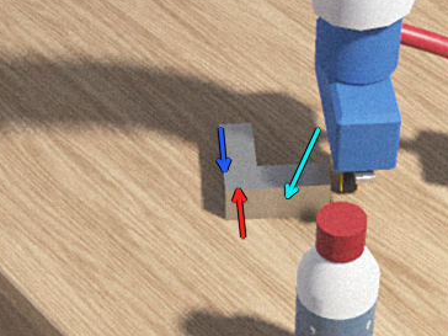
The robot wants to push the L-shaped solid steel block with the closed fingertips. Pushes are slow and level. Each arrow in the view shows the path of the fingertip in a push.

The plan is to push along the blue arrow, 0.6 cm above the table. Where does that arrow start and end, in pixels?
From (220, 129) to (224, 169)

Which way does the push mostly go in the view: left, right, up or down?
down

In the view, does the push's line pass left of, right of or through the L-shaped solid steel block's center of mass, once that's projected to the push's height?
Left of it

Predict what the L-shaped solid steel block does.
It slides, and turns counterclockwise by about 15° (seen from above).
